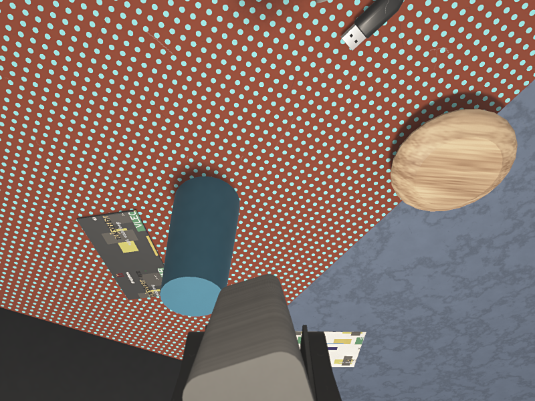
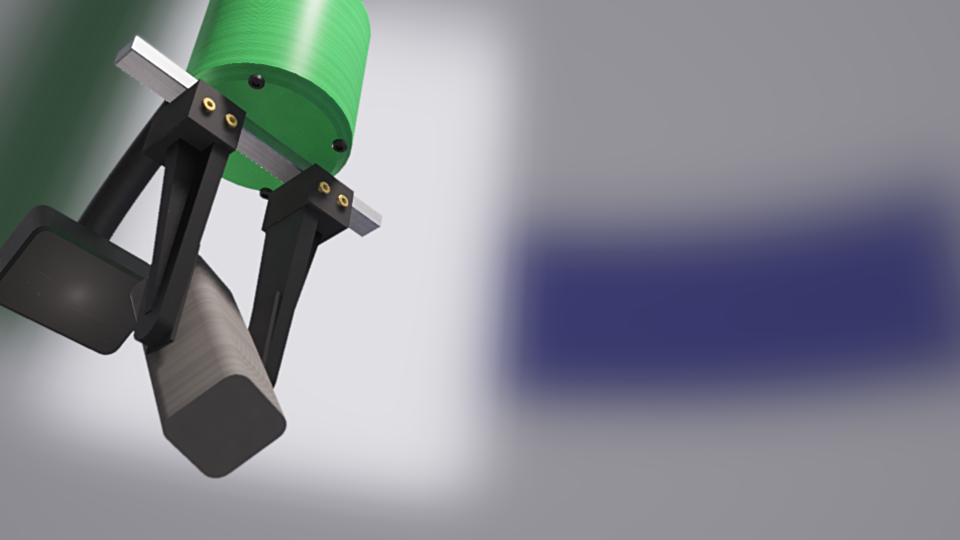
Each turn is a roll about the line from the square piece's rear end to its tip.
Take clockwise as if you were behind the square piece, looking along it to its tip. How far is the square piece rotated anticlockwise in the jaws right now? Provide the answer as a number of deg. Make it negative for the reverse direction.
17
